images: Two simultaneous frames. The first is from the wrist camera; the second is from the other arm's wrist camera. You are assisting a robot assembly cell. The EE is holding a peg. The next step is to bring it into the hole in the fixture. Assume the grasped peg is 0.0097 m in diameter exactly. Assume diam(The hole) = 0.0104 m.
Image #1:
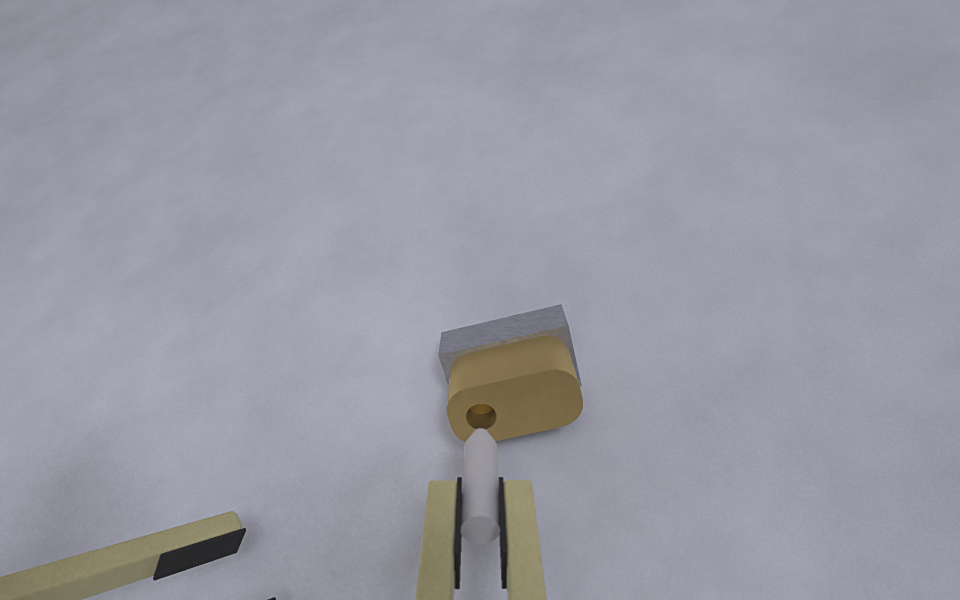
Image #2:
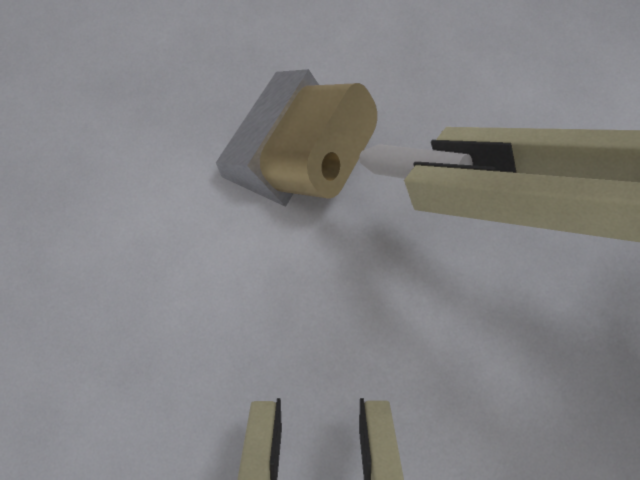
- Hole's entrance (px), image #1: [481, 416]
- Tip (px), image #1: [480, 434]
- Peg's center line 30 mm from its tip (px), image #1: [480, 510]
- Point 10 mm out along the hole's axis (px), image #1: [481, 434]
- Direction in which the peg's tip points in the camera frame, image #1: [0.00, -0.45, 0.90]
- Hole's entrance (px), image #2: [331, 166]
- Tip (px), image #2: [363, 157]
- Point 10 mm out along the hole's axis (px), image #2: [352, 168]
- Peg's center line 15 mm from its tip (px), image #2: [401, 162]
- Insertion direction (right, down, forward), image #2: [-0.74, -0.16, 0.66]
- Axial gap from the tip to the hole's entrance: 17.2 mm
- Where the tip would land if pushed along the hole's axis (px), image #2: [325, 154]
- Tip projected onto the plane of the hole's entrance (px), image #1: [480, 403]
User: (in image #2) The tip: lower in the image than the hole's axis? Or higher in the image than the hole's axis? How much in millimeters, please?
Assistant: Higher, 4.0 mm
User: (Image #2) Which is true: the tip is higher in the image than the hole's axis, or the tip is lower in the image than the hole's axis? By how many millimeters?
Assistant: Higher, 4.0 mm
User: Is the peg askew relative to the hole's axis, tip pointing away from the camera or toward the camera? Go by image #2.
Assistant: Toward
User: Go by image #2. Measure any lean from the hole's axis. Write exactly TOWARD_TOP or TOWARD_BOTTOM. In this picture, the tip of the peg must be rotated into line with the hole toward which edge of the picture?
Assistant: TOWARD_BOTTOM
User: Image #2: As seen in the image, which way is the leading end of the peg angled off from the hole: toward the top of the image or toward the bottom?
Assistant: top
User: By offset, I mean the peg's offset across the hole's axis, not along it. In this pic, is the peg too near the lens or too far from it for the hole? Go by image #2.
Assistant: Too near
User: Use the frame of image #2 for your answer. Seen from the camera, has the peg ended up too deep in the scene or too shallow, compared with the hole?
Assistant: Too shallow
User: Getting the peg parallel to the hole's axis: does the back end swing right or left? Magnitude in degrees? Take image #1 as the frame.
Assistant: 0 degrees
